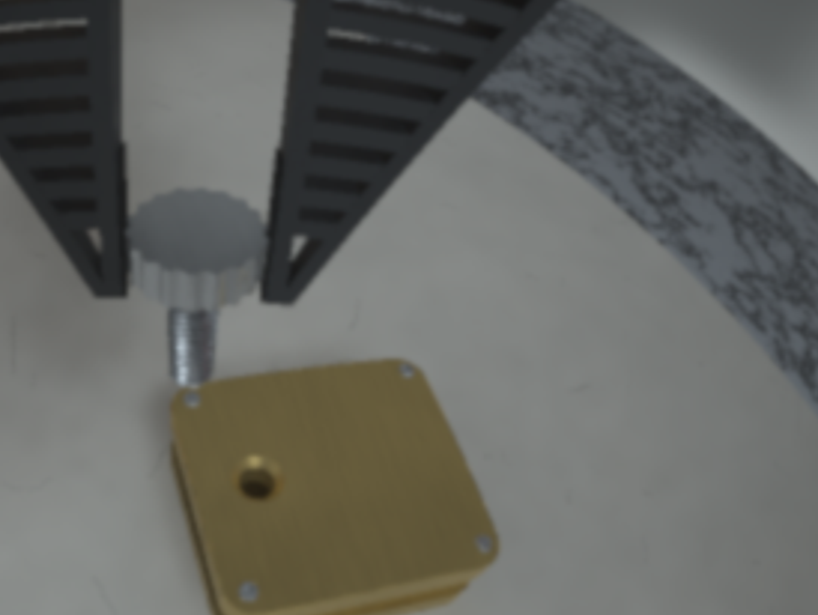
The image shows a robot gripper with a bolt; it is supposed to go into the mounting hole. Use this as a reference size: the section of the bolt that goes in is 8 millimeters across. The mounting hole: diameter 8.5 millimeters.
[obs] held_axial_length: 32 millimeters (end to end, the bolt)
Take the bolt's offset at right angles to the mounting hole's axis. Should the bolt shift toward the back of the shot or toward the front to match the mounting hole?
Toward the back
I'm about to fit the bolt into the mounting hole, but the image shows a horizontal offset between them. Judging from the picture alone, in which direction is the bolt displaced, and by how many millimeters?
Left, 15.6 mm.
